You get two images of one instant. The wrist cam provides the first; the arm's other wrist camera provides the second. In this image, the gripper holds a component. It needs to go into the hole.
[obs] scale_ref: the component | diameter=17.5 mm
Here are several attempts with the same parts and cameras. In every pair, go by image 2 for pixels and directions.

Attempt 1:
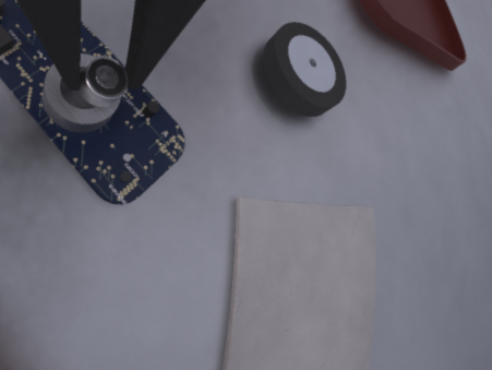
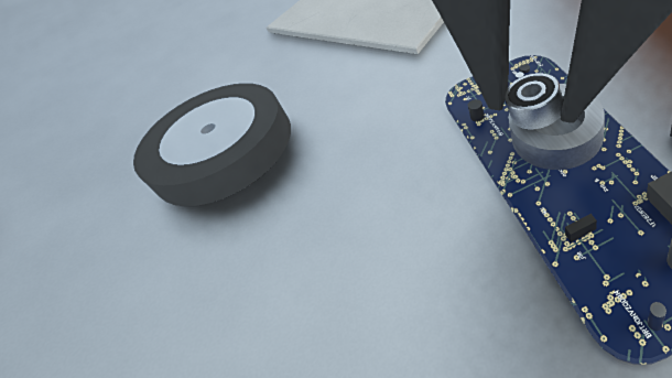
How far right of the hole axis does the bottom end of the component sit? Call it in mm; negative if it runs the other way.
-6
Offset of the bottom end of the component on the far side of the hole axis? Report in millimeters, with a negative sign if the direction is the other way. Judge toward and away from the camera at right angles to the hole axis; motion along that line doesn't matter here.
1
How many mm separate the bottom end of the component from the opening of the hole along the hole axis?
2 mm

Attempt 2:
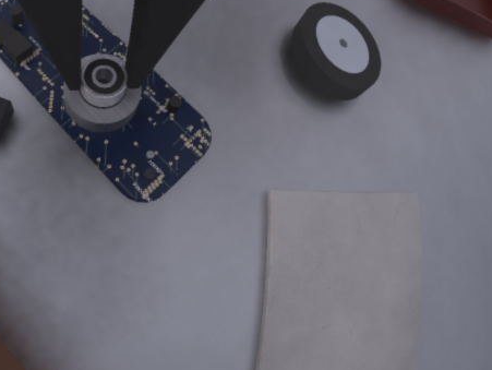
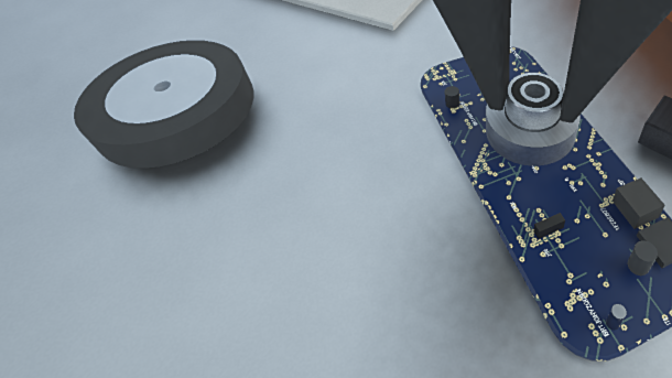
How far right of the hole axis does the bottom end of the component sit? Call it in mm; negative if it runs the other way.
0
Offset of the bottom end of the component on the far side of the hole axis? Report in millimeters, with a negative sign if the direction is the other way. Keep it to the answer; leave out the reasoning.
0
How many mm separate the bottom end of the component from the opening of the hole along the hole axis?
1 mm

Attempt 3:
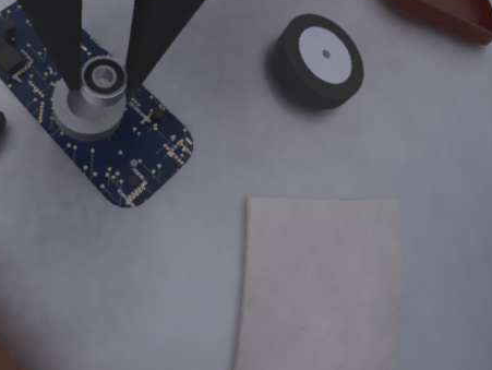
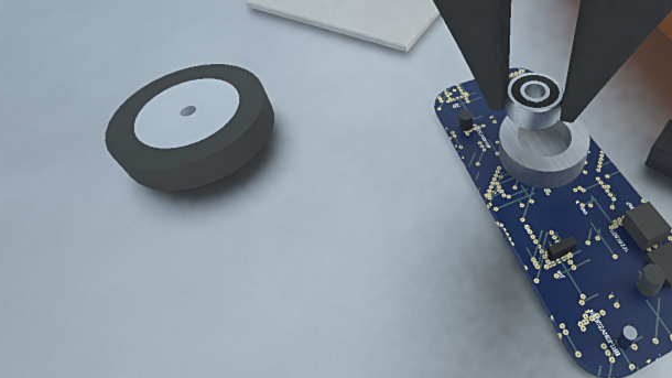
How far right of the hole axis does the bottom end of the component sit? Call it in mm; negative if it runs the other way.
-5
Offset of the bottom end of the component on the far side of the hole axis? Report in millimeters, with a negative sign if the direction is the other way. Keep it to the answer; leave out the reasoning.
0
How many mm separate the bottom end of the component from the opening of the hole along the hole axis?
11 mm

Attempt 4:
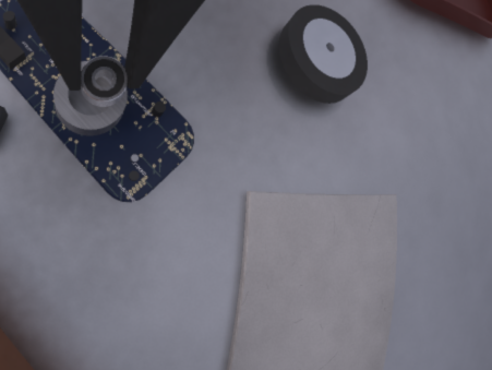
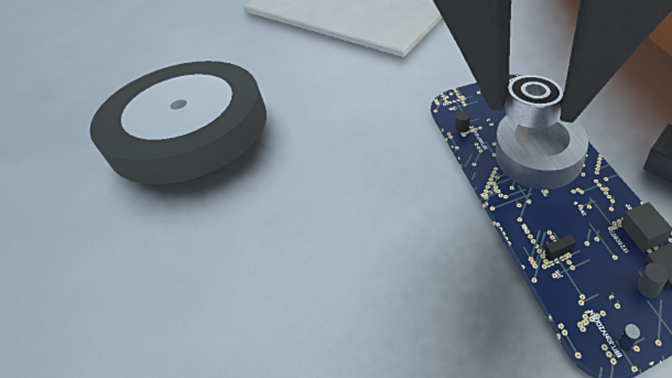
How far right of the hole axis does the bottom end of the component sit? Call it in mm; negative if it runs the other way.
-4
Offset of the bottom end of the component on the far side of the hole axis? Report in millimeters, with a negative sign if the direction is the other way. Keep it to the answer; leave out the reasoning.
0
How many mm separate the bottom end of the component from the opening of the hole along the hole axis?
10 mm
